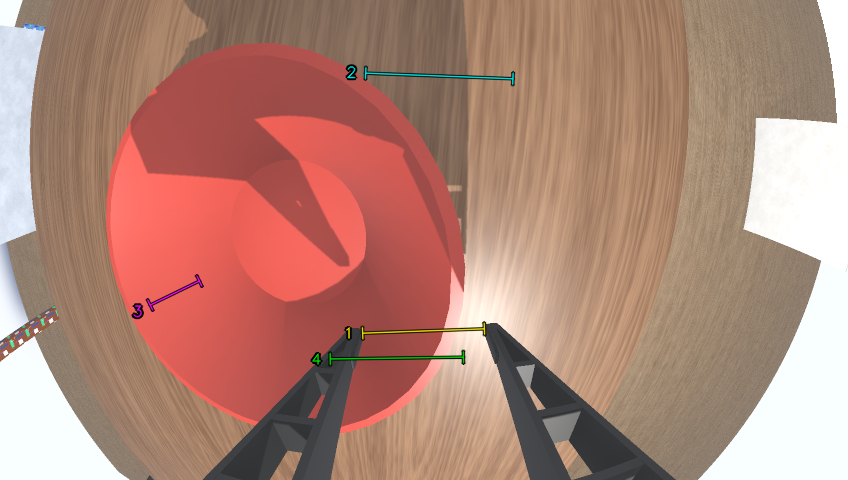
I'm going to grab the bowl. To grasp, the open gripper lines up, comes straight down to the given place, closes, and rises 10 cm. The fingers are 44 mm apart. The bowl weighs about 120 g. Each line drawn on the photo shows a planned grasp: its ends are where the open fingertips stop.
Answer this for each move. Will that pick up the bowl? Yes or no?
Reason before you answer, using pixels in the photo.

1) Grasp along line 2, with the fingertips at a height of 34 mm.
Open fingertips: (365, 73) and (512, 78)
Way in: a finger hits the bowl at (331, 62).
Answer: No
